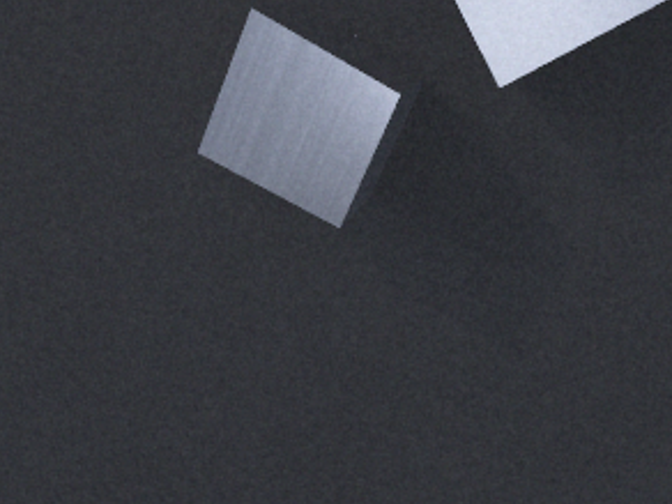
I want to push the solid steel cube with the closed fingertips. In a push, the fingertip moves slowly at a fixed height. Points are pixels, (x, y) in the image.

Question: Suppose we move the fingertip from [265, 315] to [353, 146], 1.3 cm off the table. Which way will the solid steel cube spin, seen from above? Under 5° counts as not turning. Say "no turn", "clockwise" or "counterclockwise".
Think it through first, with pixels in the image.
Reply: In the image, it goes mostly up.
The center of mass is at [318, 112]. Projected to the push's height, it's at [323, 109].
The push's line passes right of the center of mass.
Pushing up, right of the center of mass, turns it counterclockwise.
Answer: counterclockwise
